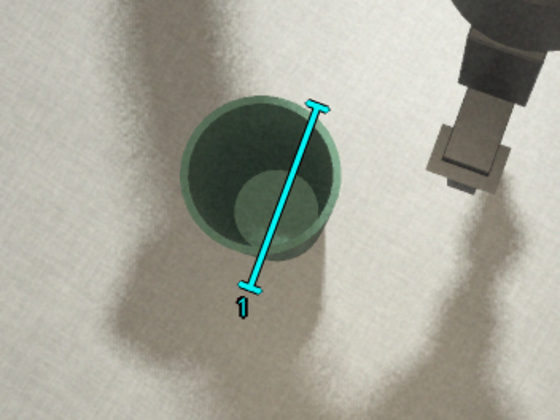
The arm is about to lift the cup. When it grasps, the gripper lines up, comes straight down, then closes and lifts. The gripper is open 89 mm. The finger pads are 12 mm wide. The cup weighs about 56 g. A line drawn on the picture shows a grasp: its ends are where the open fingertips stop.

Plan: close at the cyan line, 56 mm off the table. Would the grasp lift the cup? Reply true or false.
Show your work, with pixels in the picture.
Open fingertips: [249, 287] and [317, 106]
Way in: clear.
The fingers overlap it by 34 mm from their tips.
Width at the pads: 68 mm
Once gripped, the pads press on it head-on.
Weight: about 56 g
Center of mass: [269, 196], 8 mm horizontally from the middle of where it's gripped
The pads can hold that.
Answer: true
